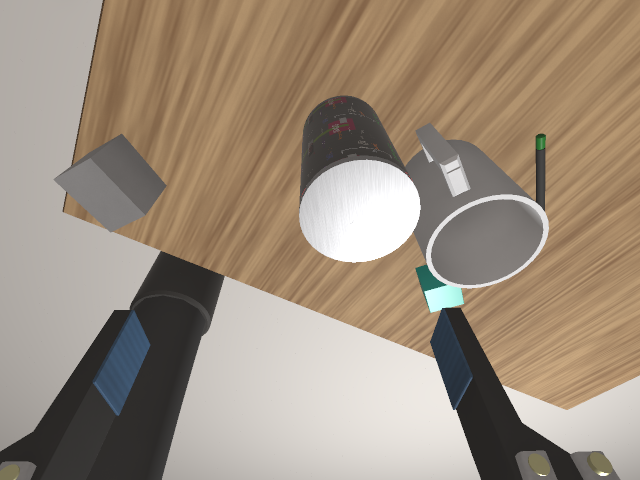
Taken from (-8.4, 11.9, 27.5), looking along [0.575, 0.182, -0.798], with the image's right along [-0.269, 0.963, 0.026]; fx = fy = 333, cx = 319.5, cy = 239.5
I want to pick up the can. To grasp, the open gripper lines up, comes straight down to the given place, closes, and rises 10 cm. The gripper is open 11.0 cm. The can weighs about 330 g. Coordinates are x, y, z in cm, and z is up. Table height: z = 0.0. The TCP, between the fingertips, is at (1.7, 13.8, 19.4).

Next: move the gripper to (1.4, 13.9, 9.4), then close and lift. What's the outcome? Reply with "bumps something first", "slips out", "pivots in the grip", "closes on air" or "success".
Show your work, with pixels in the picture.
Open fingertips: (209, 191) and (390, 191)
Their height above the table: 9.4 cm
Way in: a finger hits the can at (403, 200).
Answer: bumps something first
